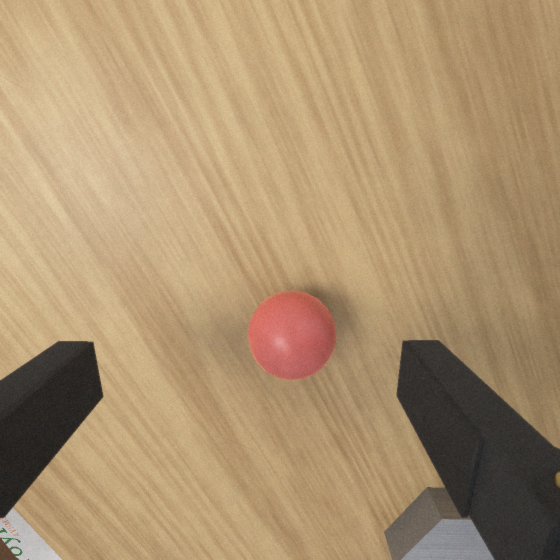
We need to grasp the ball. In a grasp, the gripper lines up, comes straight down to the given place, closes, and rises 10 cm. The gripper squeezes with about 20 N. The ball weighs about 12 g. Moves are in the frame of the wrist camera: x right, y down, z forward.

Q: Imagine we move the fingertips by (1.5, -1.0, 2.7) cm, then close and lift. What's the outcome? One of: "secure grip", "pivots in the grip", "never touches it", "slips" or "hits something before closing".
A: secure grip

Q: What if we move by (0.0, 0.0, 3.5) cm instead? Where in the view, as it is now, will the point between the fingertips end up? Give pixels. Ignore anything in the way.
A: (256, 346)

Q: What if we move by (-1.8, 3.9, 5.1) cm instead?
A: (219, 425)

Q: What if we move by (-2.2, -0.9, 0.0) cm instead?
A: (175, 340)
